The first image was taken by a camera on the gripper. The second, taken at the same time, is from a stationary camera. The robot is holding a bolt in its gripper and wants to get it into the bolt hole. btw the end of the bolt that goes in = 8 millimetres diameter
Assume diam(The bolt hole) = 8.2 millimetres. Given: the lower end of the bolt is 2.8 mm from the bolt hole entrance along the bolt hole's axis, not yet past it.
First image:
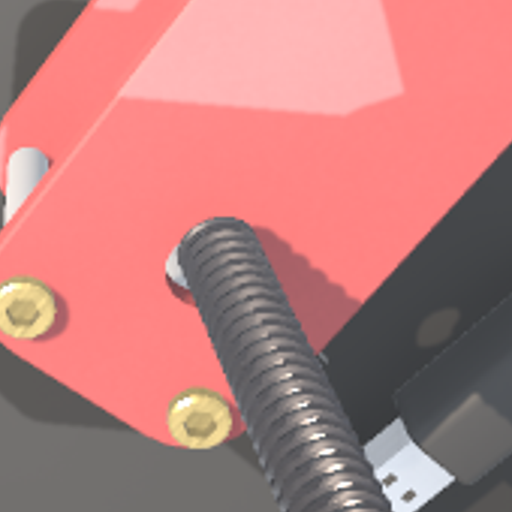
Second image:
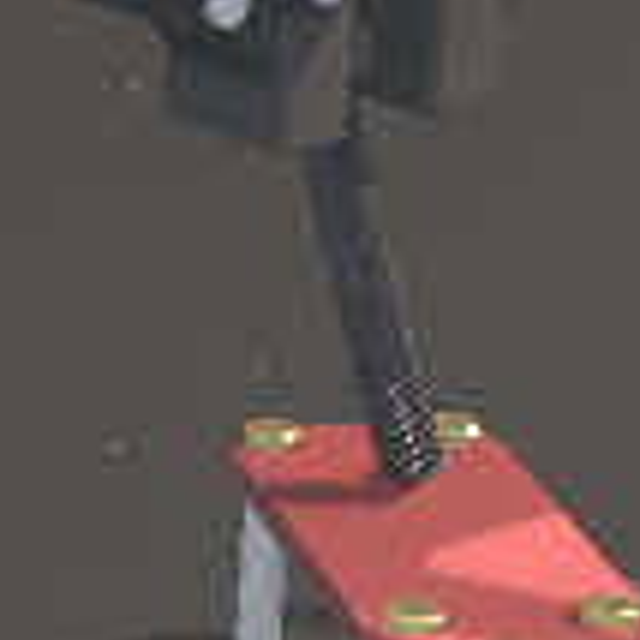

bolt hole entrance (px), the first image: [207, 271]
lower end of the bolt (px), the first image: [215, 246]
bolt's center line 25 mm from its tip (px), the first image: [306, 447]
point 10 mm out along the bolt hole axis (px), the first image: [219, 324]
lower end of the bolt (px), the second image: [411, 470]
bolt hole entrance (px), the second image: [382, 482]
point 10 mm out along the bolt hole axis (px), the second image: [388, 400]
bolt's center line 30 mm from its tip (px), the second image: [353, 227]
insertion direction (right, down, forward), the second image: [-0.01, 0.96, 0.28]
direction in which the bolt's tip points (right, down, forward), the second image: [0.27, 0.94, 0.23]
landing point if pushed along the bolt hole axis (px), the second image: [410, 493]
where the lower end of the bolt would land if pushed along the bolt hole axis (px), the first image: [212, 233]
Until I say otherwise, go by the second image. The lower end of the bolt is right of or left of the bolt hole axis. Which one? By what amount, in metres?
right, 0.0032 m
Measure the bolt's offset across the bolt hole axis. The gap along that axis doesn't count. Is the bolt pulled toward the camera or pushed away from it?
pulled
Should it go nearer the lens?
No
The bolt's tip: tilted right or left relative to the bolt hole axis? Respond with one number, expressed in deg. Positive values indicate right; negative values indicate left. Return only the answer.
16
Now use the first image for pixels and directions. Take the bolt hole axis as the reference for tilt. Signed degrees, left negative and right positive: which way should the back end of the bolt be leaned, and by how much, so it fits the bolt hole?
-7°
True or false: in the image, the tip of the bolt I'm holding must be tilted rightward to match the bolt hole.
True
